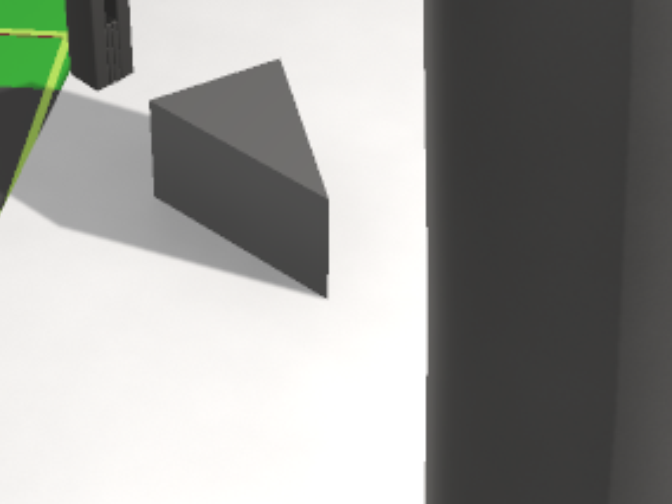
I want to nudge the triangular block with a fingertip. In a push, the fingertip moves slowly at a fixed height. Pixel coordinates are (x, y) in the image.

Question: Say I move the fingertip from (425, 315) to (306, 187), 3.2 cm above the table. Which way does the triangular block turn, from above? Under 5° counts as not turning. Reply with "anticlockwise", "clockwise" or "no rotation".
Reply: no rotation
